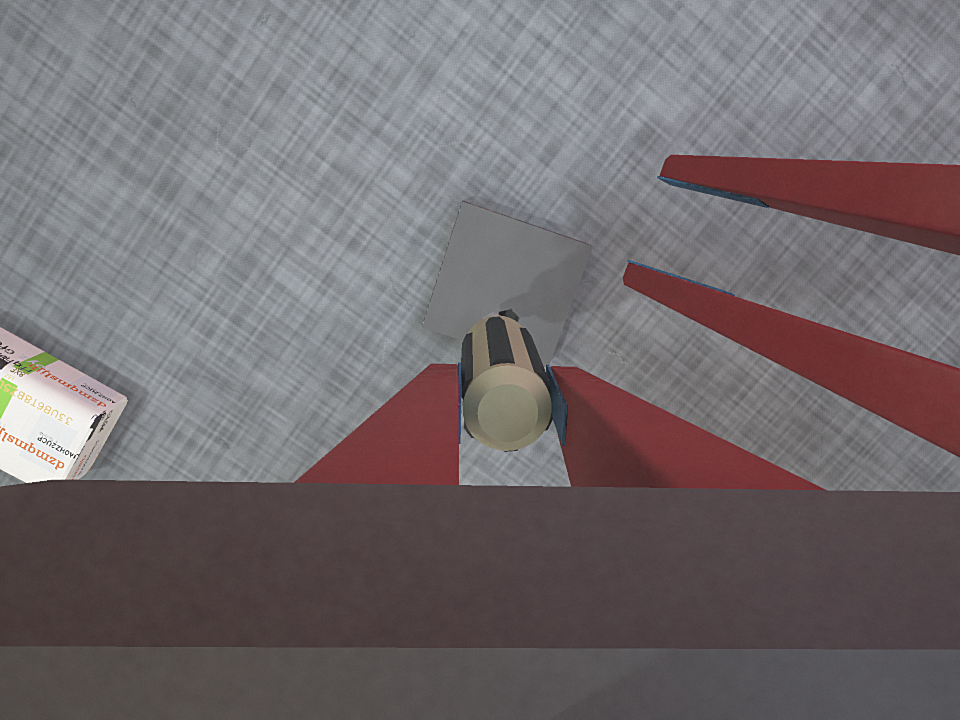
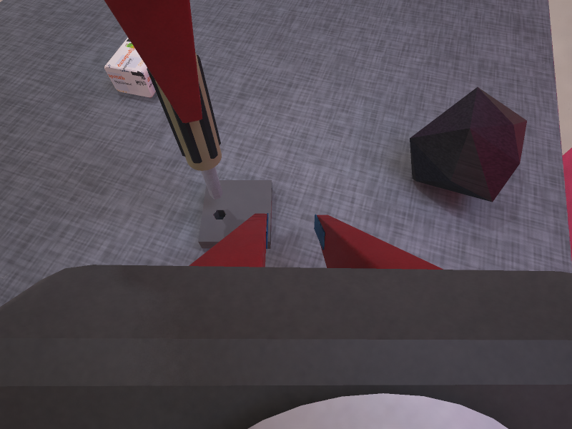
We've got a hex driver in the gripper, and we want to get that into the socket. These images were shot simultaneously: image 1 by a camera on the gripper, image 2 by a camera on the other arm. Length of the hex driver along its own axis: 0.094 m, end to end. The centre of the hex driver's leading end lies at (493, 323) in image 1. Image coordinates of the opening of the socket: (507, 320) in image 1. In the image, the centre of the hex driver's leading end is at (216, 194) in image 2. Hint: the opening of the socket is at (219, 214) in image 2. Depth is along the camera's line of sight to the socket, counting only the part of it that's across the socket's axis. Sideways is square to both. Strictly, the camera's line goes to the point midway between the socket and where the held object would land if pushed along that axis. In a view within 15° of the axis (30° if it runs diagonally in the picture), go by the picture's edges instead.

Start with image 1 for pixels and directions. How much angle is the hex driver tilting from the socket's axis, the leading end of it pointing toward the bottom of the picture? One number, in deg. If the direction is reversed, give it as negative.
+0.5

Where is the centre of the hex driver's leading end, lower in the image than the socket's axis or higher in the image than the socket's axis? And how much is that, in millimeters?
2.0 mm higher

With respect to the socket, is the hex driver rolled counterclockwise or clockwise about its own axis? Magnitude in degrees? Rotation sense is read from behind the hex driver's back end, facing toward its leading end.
16.8° counterclockwise

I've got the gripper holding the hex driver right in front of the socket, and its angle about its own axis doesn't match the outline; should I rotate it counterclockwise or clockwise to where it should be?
Rotate it 16.8° clockwise.

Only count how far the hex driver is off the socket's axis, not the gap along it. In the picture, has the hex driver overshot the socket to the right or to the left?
It has overshot to the left.

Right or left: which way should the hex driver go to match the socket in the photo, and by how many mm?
Right, 5.4 mm

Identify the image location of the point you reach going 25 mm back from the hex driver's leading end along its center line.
(495, 339)

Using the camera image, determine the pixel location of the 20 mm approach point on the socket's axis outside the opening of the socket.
(511, 332)

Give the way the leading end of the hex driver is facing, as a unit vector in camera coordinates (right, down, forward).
[-0.03, -0.24, 0.97]

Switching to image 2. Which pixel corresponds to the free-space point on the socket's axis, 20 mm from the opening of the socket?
(213, 198)

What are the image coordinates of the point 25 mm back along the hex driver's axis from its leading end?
(208, 169)

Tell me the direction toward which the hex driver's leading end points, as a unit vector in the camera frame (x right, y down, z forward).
[0.00, 0.50, 0.87]

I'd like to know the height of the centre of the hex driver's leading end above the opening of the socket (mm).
14.6

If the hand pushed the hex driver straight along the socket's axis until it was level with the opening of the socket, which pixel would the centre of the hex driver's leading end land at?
(220, 206)

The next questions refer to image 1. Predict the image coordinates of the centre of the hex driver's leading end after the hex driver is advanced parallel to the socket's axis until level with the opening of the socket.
(491, 314)

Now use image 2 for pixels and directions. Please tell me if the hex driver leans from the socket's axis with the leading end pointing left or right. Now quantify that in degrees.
0.5° left
